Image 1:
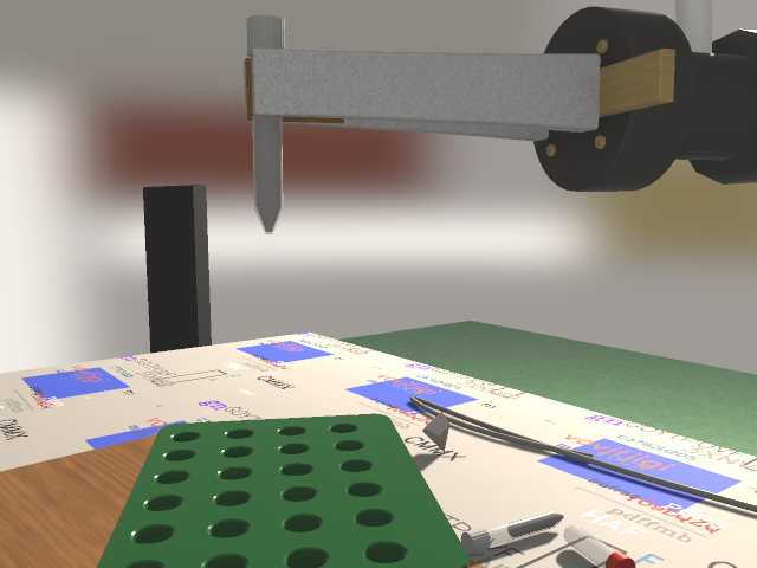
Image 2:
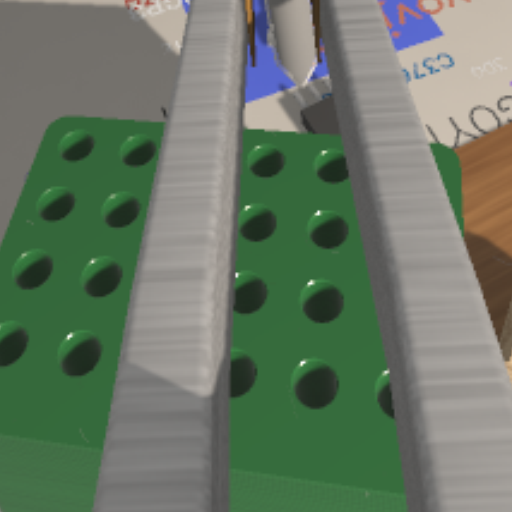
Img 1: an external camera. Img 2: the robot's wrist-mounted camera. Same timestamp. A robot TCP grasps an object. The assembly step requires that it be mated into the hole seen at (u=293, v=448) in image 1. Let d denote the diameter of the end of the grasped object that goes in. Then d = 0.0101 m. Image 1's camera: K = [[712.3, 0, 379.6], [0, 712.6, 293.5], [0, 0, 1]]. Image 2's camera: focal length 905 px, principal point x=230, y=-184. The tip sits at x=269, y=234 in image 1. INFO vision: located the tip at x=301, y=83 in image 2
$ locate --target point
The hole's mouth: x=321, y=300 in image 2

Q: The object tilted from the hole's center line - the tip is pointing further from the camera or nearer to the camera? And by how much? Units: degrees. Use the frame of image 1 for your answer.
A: Further, 2 degrees
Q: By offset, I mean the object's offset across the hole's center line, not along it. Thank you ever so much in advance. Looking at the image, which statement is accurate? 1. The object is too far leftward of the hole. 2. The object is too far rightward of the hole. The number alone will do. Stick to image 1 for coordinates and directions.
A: 1
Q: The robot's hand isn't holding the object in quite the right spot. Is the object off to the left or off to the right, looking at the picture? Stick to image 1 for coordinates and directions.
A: It's off to the left.
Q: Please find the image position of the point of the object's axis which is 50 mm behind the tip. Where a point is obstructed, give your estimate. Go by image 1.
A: x=266, y=88
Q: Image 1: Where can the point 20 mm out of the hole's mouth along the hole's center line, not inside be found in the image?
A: x=292, y=396
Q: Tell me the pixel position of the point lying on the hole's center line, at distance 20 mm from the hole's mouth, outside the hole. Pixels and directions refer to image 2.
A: x=317, y=259
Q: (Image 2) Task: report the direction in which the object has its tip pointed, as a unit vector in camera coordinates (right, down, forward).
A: [0.14, 0.82, 0.55]
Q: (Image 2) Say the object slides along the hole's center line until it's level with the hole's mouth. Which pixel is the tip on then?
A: x=319, y=274
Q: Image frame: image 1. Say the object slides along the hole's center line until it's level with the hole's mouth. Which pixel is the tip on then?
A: x=274, y=450
